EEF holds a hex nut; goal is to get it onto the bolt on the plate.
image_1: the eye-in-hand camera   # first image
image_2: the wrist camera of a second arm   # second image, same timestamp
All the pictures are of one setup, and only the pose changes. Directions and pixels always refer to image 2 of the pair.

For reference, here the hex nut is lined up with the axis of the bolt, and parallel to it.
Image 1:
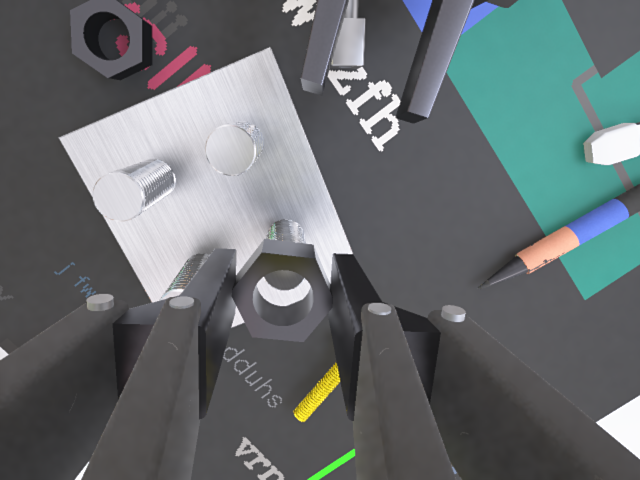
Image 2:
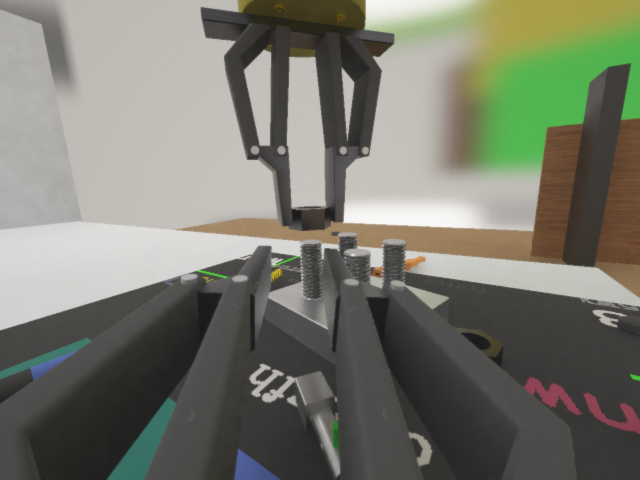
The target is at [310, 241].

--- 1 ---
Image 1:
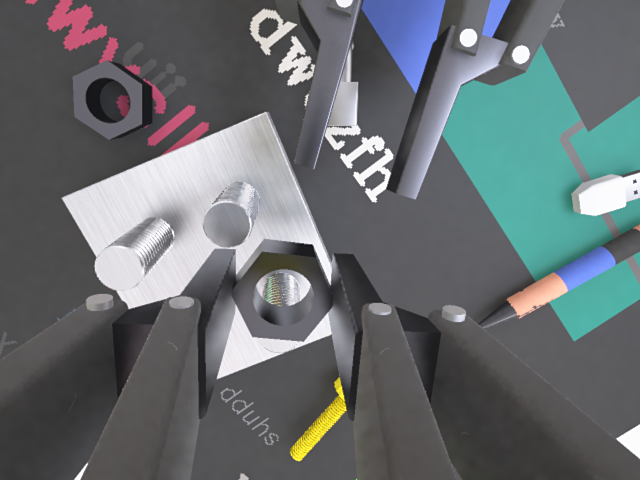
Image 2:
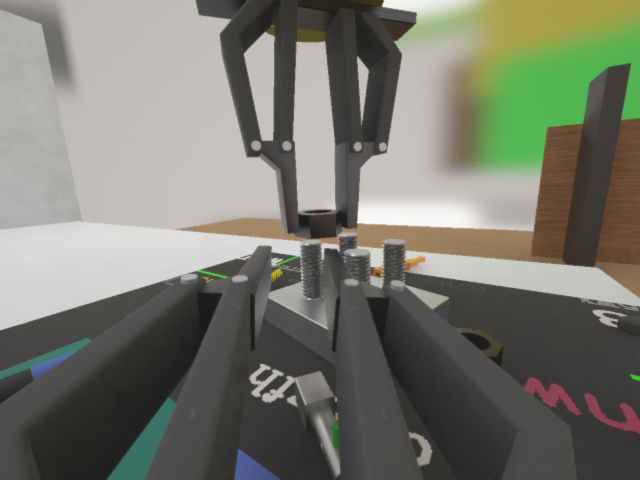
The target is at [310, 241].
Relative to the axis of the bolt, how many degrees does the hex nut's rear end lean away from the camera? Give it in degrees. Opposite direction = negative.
-1
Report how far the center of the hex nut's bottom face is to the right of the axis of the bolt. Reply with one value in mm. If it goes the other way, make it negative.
5
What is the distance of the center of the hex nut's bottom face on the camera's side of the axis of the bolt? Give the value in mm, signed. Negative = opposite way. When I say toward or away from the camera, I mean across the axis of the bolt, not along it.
22
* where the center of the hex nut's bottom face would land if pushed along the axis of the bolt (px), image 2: [319, 249]

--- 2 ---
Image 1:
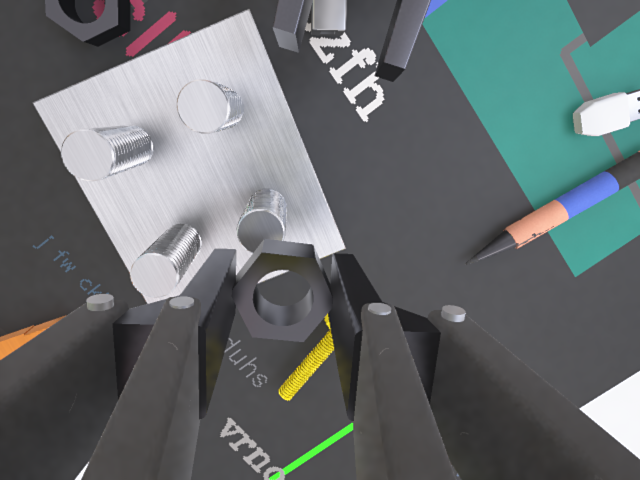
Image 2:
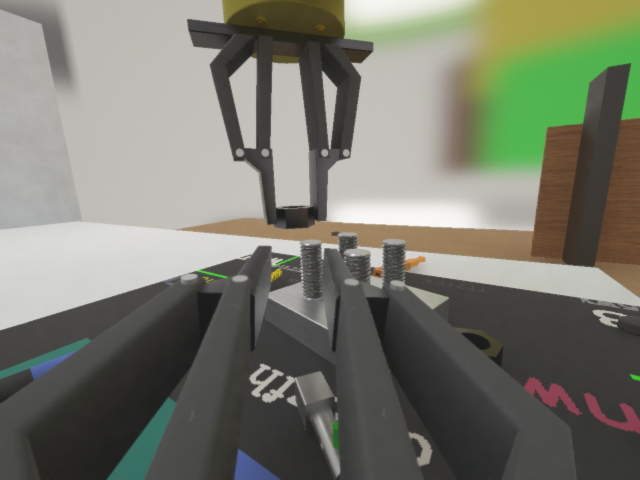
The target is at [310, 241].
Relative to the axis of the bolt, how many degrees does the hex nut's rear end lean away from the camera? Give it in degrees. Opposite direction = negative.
0
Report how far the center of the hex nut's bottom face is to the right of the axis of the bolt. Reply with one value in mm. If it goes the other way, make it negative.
-11
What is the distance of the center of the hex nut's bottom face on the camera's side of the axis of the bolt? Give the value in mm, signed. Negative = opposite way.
-10
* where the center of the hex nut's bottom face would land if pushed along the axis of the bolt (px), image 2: [295, 239]
